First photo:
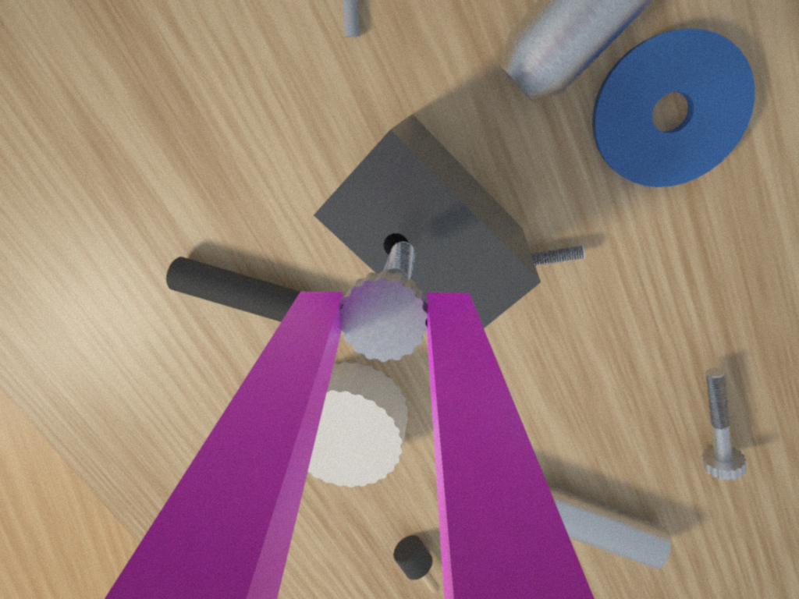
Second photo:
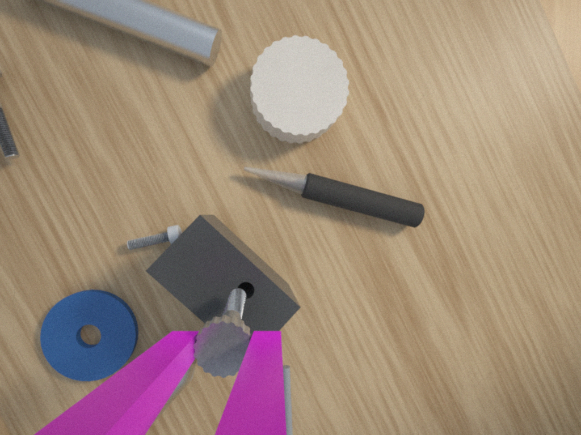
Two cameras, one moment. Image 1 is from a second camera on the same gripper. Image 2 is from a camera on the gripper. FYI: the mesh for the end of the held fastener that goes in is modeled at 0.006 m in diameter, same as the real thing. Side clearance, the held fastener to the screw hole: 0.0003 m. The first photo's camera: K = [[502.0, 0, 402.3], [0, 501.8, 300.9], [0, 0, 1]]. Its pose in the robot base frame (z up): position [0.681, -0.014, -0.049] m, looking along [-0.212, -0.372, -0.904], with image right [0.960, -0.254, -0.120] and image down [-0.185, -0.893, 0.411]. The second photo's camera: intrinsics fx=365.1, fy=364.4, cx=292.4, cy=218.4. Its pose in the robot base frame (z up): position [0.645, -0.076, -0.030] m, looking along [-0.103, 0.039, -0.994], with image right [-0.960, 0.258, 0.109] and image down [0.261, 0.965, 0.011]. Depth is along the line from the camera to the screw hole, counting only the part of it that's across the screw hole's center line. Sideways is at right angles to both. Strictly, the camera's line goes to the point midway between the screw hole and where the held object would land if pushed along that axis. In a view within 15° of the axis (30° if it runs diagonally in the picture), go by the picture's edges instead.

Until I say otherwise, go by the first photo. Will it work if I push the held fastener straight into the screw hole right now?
Not yet. Swing the held fastener's rear end 5° away from the camera, pivoting on its leading end. Shift the held fastener 2.3 mm left and 1.3 mm away from the camera. Then push it straight in.
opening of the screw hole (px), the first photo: (396, 245)
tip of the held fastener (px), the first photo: (403, 253)
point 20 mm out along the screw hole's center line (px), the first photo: (384, 273)
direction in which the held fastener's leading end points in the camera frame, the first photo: [0.08, -0.34, 0.94]
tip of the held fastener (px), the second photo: (238, 295)
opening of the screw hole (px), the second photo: (245, 290)
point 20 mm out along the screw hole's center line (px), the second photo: (244, 302)
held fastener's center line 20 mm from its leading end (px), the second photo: (232, 315)
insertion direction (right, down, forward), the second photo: [-0.11, -0.01, 0.99]
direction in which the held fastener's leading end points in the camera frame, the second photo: [-0.07, -0.09, 0.99]
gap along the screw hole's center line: 7.1 mm
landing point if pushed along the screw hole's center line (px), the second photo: (238, 291)
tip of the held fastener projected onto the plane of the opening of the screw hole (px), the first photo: (406, 244)

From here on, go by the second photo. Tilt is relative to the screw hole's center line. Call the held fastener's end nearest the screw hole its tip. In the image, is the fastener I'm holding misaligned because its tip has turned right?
Yes

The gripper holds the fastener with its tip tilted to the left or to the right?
The tip is tilted to the right.
